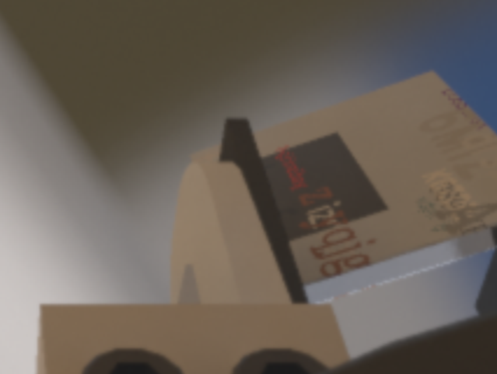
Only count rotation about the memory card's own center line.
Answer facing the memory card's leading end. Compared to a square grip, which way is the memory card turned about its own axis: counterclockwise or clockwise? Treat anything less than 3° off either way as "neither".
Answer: clockwise
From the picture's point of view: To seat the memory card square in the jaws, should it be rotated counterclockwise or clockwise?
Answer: clockwise
